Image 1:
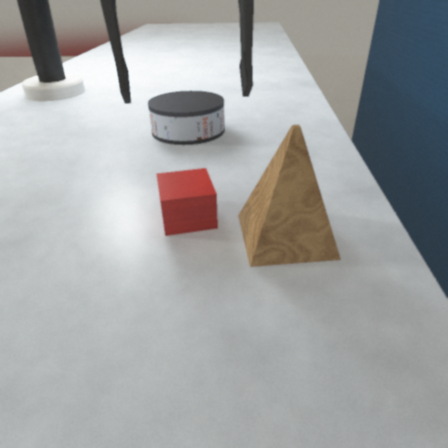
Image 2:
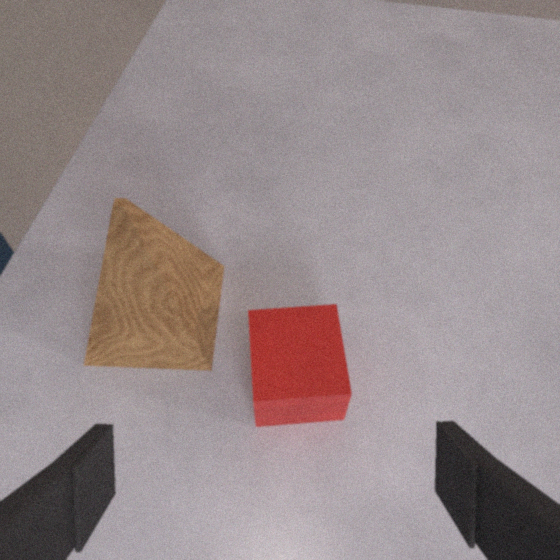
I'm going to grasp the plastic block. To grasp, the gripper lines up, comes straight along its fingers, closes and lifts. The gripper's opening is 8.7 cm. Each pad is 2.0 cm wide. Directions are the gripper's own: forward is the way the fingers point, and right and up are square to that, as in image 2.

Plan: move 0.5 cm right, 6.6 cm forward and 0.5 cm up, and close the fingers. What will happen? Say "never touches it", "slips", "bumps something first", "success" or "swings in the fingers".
success
